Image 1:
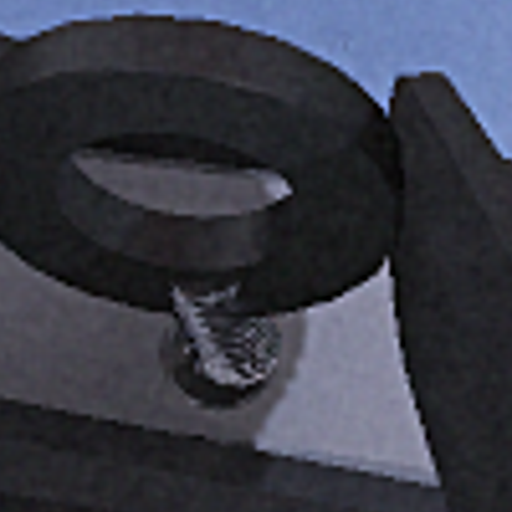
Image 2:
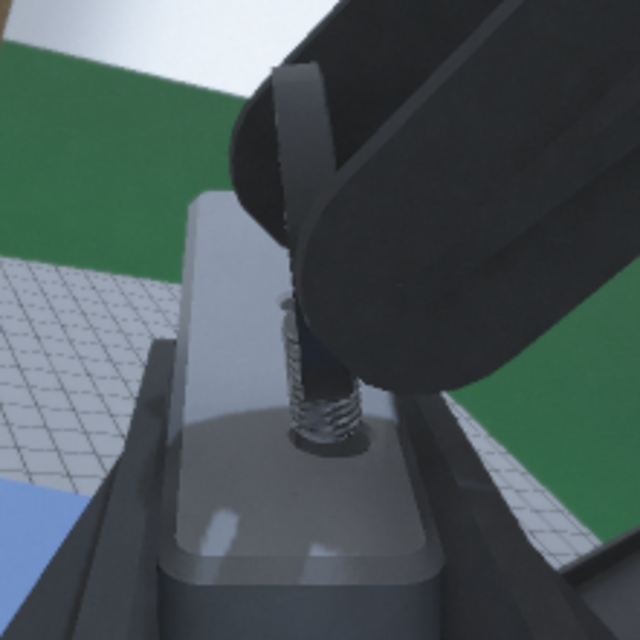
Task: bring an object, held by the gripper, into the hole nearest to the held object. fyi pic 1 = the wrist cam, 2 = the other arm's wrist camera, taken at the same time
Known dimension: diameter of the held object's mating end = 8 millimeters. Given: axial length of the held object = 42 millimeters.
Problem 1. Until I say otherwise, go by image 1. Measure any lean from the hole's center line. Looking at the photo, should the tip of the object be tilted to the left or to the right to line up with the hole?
To the left.
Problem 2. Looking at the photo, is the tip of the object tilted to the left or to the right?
To the right.
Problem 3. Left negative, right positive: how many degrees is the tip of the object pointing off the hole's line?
13°
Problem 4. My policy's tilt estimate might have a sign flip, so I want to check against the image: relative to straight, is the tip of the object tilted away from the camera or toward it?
The tip is tilted toward the camera.
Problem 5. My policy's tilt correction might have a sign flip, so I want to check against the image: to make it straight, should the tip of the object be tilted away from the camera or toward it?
The tip should be tilted away from the camera.
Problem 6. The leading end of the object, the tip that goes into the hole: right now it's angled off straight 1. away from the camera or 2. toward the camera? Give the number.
2
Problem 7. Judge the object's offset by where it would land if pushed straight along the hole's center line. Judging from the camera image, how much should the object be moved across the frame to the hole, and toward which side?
1.5 mm toward the left
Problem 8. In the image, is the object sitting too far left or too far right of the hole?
Right
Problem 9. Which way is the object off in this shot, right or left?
It's off to the right.
